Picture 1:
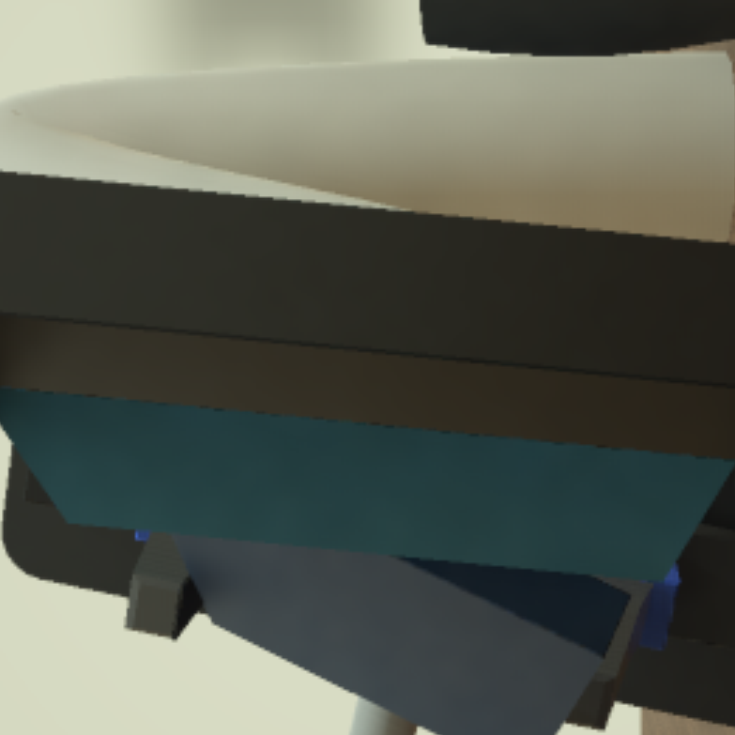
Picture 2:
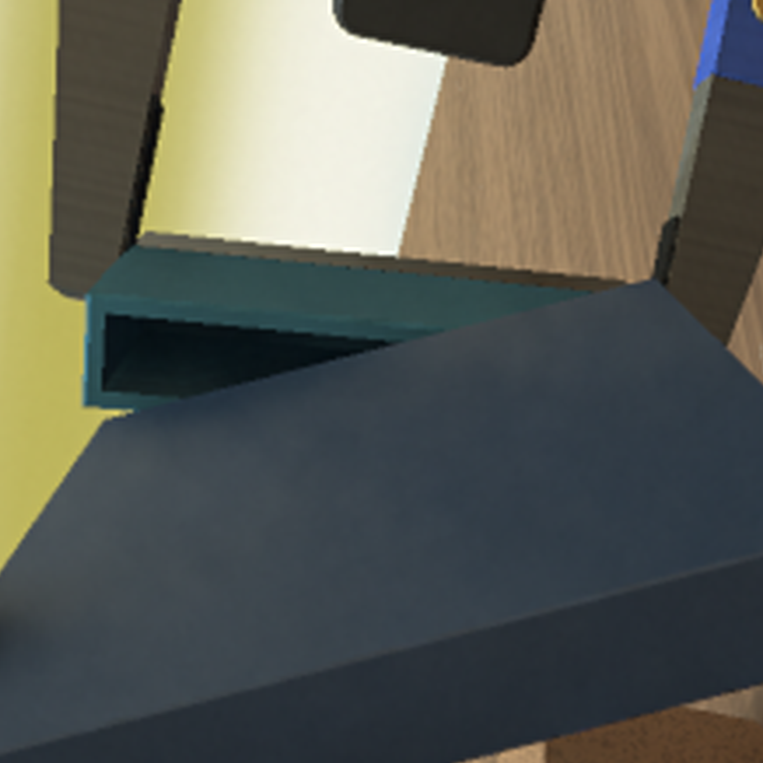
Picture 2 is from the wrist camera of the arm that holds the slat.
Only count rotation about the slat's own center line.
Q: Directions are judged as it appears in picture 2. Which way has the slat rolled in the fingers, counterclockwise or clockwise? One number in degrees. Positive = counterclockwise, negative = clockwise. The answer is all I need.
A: 14
